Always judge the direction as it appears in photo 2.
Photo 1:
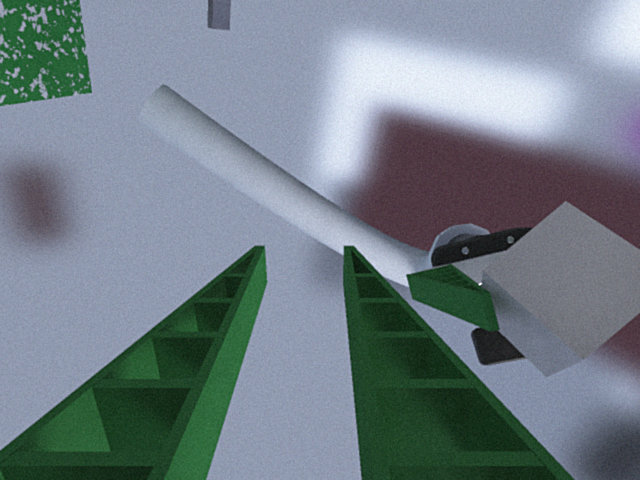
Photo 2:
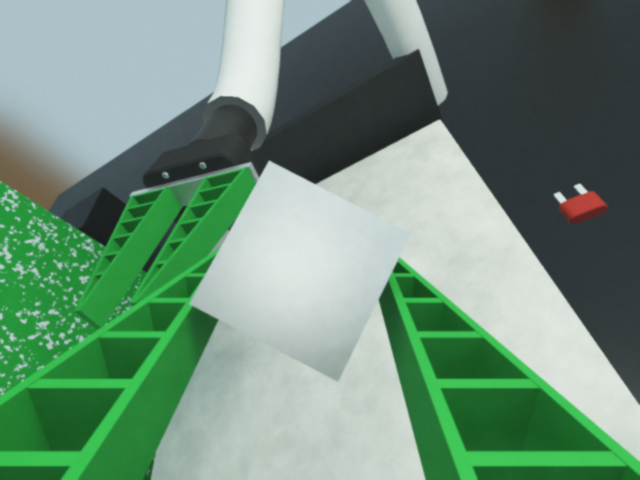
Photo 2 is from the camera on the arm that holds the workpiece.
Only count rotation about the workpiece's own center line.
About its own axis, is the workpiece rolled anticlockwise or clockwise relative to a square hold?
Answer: clockwise
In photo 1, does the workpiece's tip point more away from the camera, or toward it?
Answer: toward
